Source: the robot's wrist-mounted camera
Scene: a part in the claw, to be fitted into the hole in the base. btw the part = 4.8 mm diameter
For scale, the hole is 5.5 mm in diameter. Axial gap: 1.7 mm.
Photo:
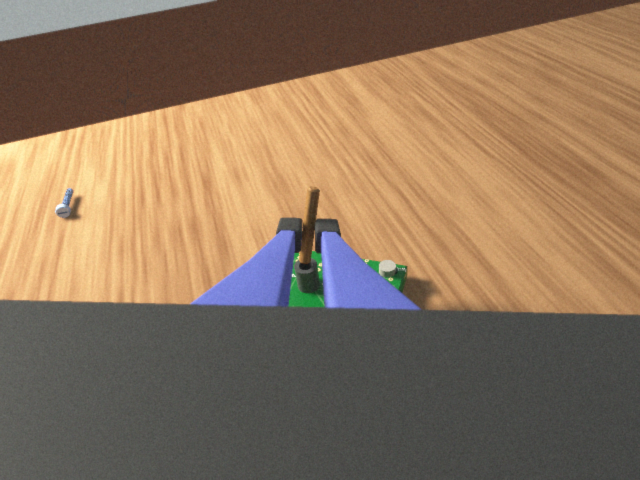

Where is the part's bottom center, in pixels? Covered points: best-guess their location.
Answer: (304, 262)
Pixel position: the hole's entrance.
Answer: (305, 265)
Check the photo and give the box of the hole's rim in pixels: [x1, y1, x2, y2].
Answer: [298, 260, 312, 270]
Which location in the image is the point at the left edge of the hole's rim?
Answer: (298, 266)
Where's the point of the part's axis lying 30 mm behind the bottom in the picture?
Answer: (313, 191)
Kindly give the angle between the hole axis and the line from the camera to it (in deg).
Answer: 47°
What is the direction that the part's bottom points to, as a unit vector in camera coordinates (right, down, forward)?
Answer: [-0.12, 0.91, 0.40]
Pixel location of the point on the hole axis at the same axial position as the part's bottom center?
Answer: (305, 262)
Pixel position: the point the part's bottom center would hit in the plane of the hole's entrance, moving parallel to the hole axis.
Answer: (305, 265)
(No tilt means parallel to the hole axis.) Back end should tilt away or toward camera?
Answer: toward
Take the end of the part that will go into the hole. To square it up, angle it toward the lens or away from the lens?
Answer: Away from the lens
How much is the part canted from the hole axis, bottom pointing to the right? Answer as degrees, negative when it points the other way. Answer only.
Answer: -15
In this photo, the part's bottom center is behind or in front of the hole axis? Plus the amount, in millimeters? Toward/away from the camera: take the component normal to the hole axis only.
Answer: Behind, 0.2 mm
